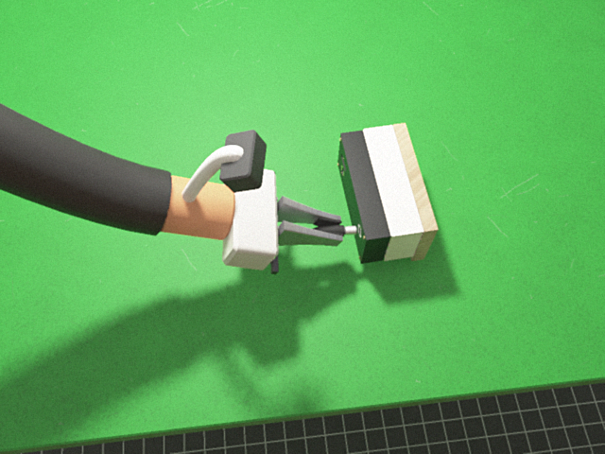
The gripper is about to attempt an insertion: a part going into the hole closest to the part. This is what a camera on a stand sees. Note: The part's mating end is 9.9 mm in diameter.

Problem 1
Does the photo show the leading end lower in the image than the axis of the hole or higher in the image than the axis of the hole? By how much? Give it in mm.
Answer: 1.1 mm higher
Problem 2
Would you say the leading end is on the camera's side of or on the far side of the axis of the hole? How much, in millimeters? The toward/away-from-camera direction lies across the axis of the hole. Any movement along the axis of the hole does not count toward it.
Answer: Unclear from this view: probably between 25.0 mm to the camera's side and 2.0 mm to the far side. A closer look or another angle would help.
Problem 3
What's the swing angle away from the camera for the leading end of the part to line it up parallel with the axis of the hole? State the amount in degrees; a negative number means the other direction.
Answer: +2
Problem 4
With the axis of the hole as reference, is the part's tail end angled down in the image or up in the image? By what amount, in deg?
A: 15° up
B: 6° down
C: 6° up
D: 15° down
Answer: C
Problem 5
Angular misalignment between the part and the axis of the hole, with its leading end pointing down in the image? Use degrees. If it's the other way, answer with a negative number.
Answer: +6
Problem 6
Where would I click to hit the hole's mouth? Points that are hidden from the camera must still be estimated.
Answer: (359, 230)
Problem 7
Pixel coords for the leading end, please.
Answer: (356, 230)
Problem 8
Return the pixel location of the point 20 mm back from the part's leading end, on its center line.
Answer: (338, 231)
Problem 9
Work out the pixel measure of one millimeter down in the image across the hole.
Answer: 0.9
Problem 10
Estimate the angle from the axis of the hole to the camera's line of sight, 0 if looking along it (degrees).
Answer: 80
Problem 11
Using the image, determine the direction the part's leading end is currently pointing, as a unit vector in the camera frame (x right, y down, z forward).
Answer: [1.00, -0.04, 0.03]
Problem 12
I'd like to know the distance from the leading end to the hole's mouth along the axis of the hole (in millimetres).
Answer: 3.8
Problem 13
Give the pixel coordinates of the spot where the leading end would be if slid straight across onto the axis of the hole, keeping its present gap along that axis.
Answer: (356, 231)
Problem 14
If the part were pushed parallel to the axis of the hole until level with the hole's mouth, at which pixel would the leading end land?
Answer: (359, 229)
